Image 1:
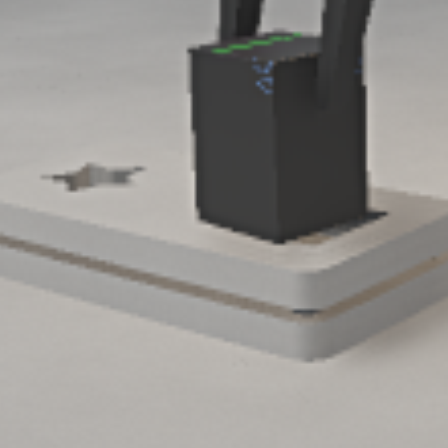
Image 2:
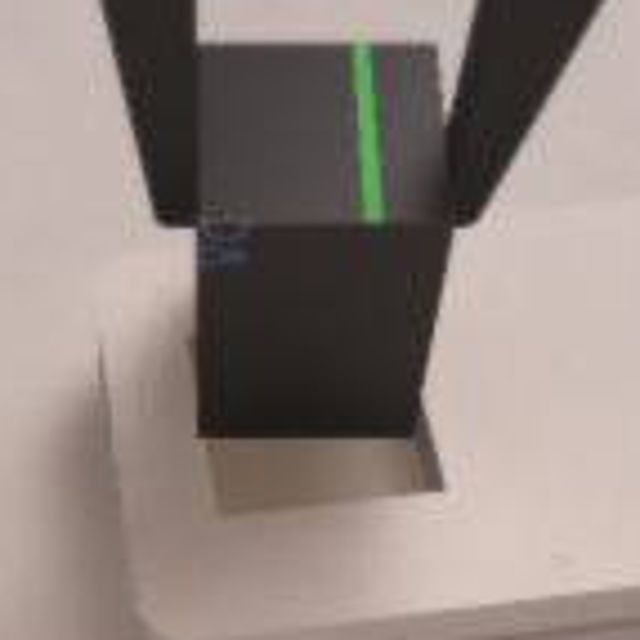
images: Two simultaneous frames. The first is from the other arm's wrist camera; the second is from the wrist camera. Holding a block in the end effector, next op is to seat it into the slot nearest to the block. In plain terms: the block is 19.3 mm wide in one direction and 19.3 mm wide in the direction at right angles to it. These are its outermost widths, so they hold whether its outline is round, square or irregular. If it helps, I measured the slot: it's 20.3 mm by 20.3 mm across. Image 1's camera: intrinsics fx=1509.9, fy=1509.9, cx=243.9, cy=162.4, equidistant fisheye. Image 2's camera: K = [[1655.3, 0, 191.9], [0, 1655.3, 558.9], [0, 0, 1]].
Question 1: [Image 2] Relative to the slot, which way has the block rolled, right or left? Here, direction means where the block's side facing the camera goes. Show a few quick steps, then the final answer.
Across its bottom, its midline runs from (195, 352) to (406, 352)
Matched to the slot, that would run from (196, 364) to (404, 340)
So it's rolled about 8° left
Answer: left

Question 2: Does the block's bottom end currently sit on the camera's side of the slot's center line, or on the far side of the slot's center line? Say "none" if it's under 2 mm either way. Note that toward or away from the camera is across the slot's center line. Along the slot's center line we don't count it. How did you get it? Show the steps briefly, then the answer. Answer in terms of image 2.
Image 2: bottom at (300, 352), slot at (312, 411)
Image 1: bottom at (282, 219), slot at (303, 219)
Let g be the gap along the axis, d the offset away from image 2's camera, and s the offset to the right in image 2
s ≈ -1.6 mm
In image 2 it looks 5.2 mm out along the axis: 0.59 g + 0.81 d + 0.01 s = 5.2
In image 1 it looks 0.1 mm out along the axis: 0.96 g - 0.17 d + 0.23 s = 0.1
Solving: g = 1.4 mm, d = 5.4 mm
Answer: far side

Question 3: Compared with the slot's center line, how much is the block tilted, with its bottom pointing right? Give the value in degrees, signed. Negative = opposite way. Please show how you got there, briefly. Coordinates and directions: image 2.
Bottom at (300, 352)
20 mm back along its center line: (314, 200)
If it were straight, that would be at (314, 200)
The difference has a component of 0.0 px right
At about 12.33 px/mm, that's 0.0 / 12.33 = 0.0 mm
Its tail end leans asin(0.0 / 20) = 0° that way
Answer: 0

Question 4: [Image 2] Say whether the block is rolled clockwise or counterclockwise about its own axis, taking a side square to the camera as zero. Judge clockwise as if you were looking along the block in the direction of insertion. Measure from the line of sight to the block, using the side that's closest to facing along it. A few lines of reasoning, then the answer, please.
Across its bottom, its midline runs from (195, 352) to (406, 352)
Square to the camera, that would run from (196, 343) to (406, 361)
So it's rolled about 6° counterclockwise
Answer: counterclockwise

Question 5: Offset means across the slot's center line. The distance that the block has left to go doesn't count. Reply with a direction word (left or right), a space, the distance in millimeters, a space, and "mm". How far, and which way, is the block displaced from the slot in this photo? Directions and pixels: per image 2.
left 1.6 mm

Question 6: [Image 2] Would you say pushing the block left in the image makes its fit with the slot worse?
Yes
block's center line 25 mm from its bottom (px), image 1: (276, 64)
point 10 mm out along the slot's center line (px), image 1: (301, 159)
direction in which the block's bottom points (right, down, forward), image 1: [0.04, 0.97, 0.25]
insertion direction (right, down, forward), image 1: [0.04, 0.97, 0.25]
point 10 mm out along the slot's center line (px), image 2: (320, 342)
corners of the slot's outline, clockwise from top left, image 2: (186, 335), (399, 311), (446, 490), (218, 518)
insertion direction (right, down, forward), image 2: [0.00, 0.51, 0.86]
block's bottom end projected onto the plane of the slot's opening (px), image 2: (299, 362)
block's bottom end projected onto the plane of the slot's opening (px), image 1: (282, 228)

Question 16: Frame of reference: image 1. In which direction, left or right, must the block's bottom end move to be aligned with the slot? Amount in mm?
right, 3.4 mm

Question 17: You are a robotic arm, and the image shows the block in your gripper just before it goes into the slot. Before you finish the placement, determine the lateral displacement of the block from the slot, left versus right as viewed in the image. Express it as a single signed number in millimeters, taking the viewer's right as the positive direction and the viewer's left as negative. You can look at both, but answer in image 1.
-3.4 mm
